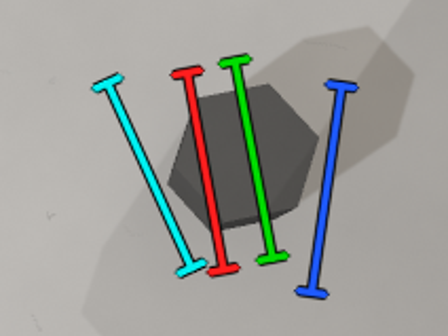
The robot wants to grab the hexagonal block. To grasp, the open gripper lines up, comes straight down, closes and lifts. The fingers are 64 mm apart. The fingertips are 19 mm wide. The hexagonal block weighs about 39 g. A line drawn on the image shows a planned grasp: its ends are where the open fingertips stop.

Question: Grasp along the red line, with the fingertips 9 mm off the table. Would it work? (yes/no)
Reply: yes
